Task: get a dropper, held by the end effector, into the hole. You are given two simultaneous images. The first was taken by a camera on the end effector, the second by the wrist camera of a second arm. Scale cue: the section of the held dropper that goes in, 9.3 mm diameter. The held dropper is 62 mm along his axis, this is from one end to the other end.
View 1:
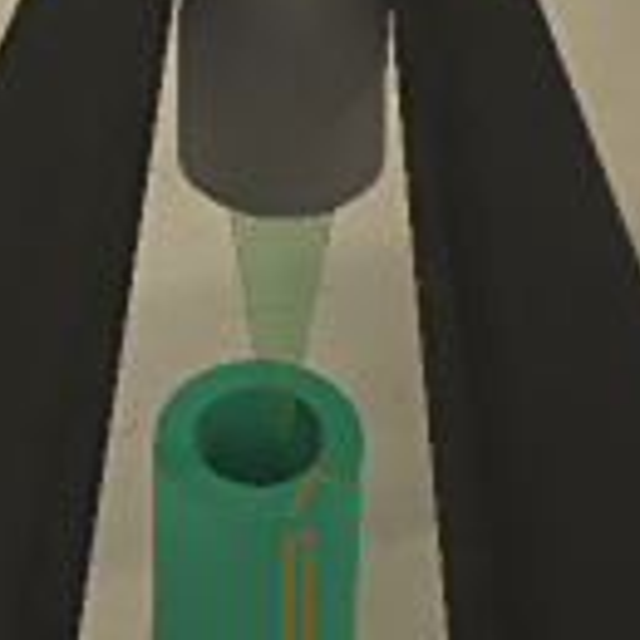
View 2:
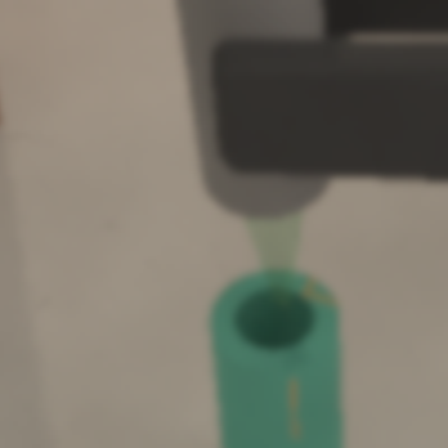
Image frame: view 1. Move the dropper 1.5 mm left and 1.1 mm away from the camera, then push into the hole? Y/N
No. Tilt the dropper's rear end 2° towards the camera, pivoting on its tip. Then make that move, and guide it straight in.
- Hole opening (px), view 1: [258, 435]
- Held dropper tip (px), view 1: [278, 431]
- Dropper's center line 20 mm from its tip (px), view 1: [281, 200]
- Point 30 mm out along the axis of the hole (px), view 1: [268, 95]
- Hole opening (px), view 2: [274, 318]
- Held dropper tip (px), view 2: [283, 302]
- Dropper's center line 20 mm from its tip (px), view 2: [270, 191]
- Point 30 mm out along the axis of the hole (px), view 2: [263, 147]
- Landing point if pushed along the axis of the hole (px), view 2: [284, 309]
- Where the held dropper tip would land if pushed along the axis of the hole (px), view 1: [277, 446]
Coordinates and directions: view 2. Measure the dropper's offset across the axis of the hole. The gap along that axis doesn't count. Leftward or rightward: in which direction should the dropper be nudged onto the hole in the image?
Leftward
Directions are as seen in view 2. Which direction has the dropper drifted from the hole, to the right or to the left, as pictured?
It has drifted to the right.
